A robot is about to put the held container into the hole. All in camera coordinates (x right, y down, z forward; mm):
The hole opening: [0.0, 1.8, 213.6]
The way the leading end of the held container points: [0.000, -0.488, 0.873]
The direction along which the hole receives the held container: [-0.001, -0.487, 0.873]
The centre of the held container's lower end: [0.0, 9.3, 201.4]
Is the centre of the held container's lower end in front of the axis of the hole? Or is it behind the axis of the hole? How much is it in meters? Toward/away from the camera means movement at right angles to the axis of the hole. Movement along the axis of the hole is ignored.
behind, 0.0007 m
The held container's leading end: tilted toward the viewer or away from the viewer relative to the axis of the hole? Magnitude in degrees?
0°
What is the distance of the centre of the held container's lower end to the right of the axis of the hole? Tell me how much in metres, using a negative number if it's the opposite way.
0.0000
